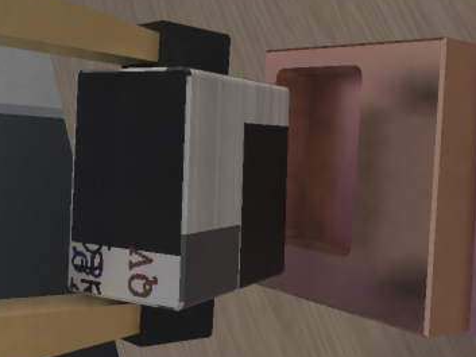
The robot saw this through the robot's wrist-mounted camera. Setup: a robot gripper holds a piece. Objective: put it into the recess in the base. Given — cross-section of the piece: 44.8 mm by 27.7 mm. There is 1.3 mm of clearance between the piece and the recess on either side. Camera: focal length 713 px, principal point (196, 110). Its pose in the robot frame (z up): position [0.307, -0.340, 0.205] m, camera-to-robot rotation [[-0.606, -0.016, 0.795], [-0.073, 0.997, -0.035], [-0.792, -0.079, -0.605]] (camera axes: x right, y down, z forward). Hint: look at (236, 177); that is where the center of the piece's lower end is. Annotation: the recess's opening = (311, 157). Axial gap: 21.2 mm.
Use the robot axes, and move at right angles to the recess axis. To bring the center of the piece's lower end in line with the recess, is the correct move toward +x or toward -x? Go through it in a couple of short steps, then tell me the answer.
Move toward the bottom of the picture ≈ -5.9 mm, along [-0.05, 1.00, 0.00]
Move away from the viewer ≈ -4.8 mm, along [1.00, 0.05, 0.00]
x: -5.9 × -0.05 + -4.8 × 1.0 = -4.5 mm
Answer: -x
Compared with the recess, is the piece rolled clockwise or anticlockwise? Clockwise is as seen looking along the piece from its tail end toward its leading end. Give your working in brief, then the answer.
Across its leading end, its midline runs from (233, 266) to (239, 89)
Matched to the recess, that would run from (230, 265) to (241, 89)
So it's rolled about 2° anticlockwise
Answer: Anticlockwise
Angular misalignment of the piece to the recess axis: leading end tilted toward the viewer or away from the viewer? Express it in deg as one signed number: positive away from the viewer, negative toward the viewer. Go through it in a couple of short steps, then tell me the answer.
If it were straight, the piece would be seen about 49° from end-on
It's seen about 28° from end-on
Its tail end leans 49 - 28 = 21° toward the viewer, so its leading end points away from the viewer
Answer: 21
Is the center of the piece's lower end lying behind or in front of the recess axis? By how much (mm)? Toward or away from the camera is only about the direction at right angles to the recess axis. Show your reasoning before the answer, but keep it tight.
Leading end at (236, 177), recess at (311, 157)
Gap along the axis ≈ 21.2 mm
Pushed straight in, it lands at (296, 179)
Its miss has a component of 13.4 px away from the viewer
Scale that way ≈ 2.78 px/mm
Offset = 13.4 / 2.78 = 4.8 mm
Answer: Behind, 4.8 mm
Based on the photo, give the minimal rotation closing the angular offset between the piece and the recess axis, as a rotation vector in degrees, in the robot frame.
[1, 21, 0]
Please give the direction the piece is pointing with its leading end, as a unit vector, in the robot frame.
[0.37, -0.02, -0.93]
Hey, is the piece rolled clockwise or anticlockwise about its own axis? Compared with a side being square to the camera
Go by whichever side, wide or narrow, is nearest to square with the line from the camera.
Clockwise
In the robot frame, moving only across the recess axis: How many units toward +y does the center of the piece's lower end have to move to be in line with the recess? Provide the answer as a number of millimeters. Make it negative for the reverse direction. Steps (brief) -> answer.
Move toward the bottom of the picture ≈ -5.9 mm, along [-0.05, 1.00, 0.00]
Move away from the viewer ≈ -4.8 mm, along [1.00, 0.05, 0.00]
y: -5.9 × 1.0 + -4.8 × 0.05 = -6.1 mm
Answer: -6.1
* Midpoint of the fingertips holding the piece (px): (200, 181)
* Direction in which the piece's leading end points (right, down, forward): [0.52, 0.05, 0.85]
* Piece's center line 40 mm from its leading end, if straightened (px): (93, 173)
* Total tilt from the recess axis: 21°
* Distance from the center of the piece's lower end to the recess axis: 7.6 mm
